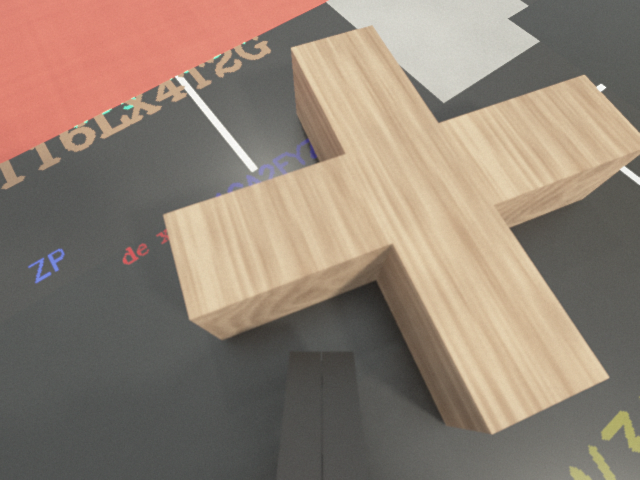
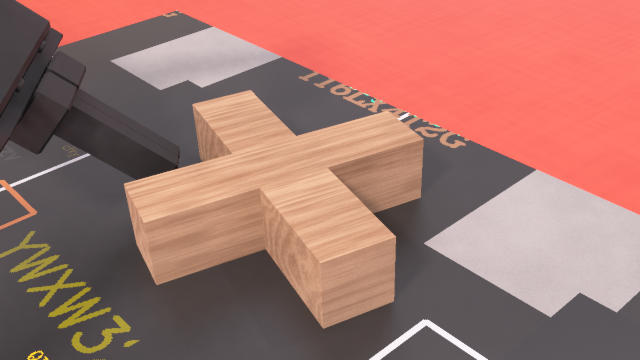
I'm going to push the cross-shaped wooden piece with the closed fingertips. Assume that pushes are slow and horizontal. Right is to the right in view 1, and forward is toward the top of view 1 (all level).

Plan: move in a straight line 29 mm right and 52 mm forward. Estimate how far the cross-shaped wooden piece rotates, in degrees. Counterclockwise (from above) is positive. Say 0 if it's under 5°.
0

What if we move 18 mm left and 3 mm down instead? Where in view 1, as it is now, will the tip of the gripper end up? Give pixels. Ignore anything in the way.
(248, 371)
